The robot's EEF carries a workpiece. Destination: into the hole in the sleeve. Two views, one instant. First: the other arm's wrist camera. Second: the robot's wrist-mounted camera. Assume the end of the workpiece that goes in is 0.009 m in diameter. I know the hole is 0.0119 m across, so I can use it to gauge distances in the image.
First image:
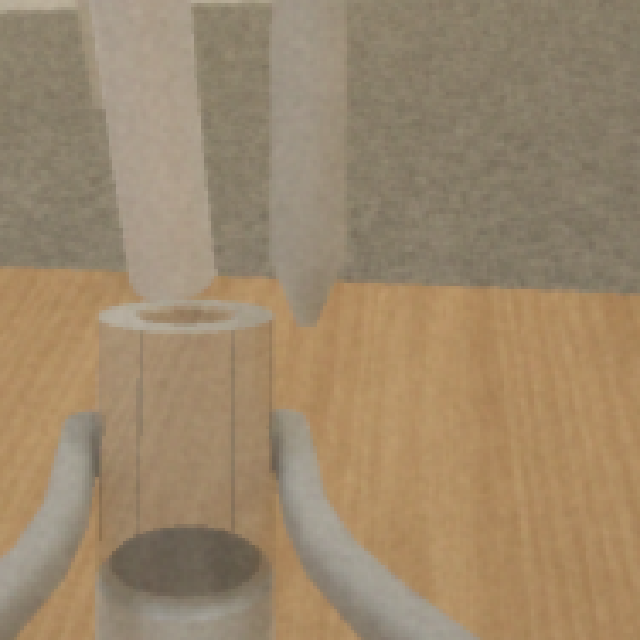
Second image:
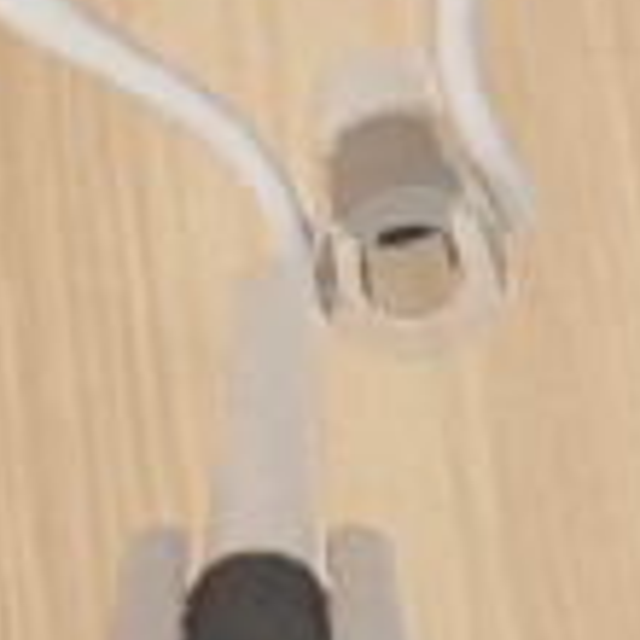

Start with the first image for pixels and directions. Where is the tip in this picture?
(306, 325)
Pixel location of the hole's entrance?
(186, 314)
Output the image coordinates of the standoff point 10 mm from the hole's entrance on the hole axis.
(186, 234)
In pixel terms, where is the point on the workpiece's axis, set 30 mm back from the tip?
(308, 69)
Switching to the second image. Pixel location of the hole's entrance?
(411, 275)
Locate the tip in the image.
(269, 265)
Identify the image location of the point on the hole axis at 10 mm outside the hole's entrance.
(420, 315)
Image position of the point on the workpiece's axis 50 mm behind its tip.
(260, 535)
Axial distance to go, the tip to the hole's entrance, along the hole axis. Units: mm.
0 mm
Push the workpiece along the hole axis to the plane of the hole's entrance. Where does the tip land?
(269, 265)
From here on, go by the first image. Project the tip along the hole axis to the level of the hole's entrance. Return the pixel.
(306, 326)
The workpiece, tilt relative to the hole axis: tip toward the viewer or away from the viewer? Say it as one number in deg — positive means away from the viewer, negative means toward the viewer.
0
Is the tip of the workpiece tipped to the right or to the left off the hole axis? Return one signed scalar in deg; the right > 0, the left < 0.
-1
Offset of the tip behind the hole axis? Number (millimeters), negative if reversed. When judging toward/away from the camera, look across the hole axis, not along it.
-7
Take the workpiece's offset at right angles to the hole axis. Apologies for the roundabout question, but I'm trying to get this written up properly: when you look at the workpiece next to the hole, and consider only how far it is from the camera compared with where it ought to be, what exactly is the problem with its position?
It's too close to the camera
